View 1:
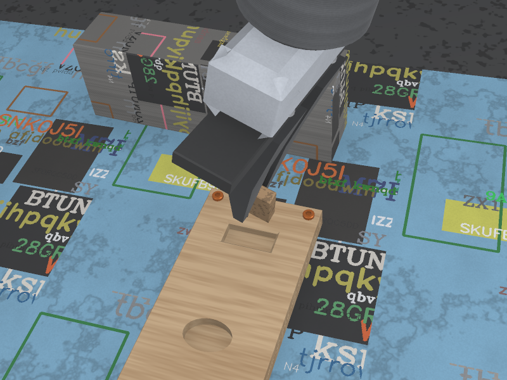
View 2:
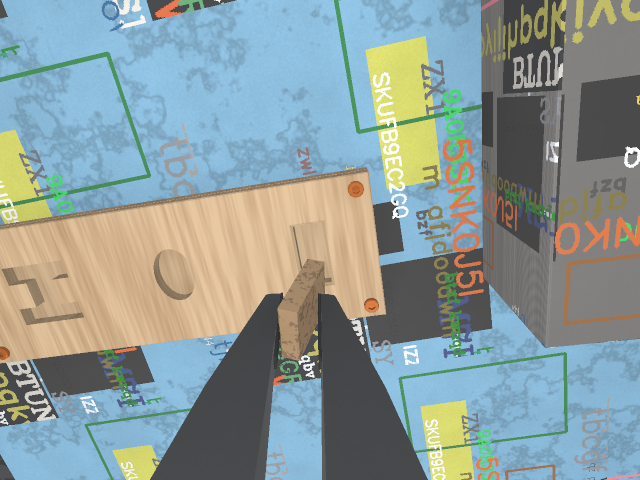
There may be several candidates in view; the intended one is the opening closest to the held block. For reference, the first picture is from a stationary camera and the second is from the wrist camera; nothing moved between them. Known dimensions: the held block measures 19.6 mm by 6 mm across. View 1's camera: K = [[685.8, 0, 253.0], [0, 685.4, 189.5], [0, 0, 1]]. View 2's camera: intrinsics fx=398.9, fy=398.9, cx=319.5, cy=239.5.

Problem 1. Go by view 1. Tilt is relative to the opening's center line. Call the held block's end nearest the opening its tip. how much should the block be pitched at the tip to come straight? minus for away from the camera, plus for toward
+21°

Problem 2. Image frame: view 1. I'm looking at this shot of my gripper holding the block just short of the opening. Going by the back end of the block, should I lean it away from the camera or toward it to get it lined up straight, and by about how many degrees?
Away from the camera, 21°

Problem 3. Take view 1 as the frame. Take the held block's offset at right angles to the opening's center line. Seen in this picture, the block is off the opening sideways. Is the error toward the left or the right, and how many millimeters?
Toward the right, 3.4 mm

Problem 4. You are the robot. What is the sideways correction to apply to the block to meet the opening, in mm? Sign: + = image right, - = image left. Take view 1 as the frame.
-3.4 mm

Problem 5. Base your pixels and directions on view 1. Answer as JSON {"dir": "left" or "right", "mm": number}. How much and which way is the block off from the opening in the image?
{"dir": "right", "mm": 3.4}

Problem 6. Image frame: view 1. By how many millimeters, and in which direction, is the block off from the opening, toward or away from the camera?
0.7 mm away from the camera

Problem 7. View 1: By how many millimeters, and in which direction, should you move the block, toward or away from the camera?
0.7 mm toward the camera

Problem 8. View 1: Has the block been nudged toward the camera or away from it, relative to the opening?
Away from it

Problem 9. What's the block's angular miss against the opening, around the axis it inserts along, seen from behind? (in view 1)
11 degrees clockwise

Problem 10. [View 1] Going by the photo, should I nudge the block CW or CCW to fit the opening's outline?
Nudge it 11° CCW.

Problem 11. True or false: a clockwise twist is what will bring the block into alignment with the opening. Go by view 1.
False
